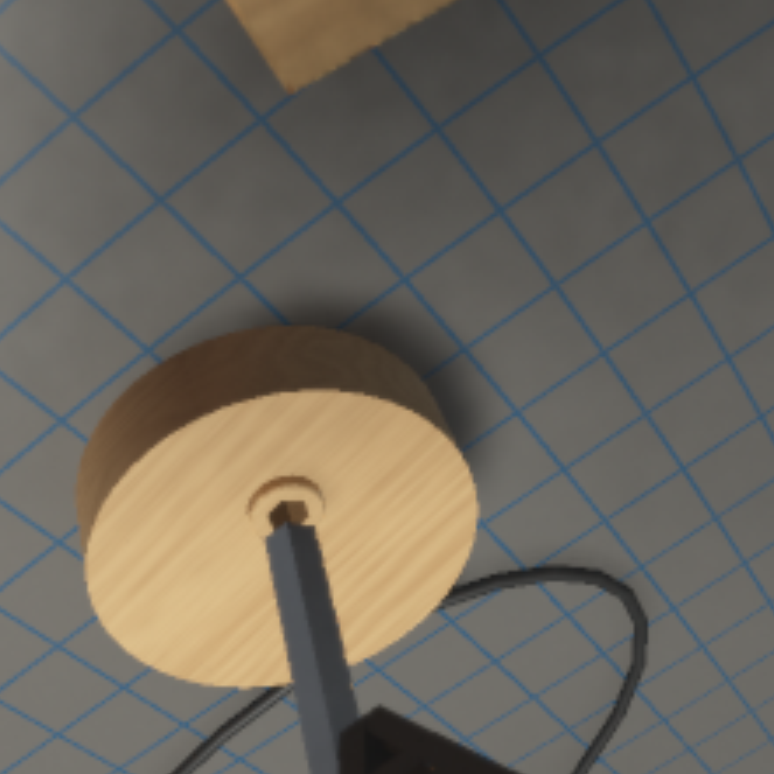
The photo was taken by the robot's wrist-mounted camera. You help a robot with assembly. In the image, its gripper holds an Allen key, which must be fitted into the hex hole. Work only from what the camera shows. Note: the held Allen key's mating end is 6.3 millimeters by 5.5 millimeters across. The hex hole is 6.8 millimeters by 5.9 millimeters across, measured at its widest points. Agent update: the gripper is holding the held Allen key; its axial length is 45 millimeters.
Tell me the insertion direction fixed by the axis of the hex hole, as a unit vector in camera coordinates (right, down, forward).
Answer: [-0.20, -0.73, 0.65]
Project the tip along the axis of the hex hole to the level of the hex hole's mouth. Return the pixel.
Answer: (222, 322)
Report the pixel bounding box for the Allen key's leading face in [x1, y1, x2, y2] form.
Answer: [264, 520, 319, 558]
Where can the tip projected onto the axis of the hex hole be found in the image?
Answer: (358, 735)
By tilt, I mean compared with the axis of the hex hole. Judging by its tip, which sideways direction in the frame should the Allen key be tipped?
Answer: Left
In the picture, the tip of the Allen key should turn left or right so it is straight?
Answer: left
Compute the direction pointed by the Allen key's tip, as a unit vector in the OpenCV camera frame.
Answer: [-0.14, -0.77, 0.62]
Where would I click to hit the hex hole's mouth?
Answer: (288, 515)
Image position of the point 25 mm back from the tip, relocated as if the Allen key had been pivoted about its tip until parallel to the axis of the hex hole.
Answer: (349, 722)
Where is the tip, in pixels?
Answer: (291, 539)
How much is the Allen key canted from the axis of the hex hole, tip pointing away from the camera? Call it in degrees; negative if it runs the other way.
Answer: -2
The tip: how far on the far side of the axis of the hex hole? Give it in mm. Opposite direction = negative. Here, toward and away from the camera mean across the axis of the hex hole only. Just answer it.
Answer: -36.6
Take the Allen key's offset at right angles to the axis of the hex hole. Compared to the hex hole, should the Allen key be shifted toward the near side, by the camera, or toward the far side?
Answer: Toward the far side, 36.6 mm.
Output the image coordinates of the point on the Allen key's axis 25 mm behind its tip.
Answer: (333, 733)
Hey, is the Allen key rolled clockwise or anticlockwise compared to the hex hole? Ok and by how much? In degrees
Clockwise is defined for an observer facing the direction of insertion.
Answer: clockwise, 4°
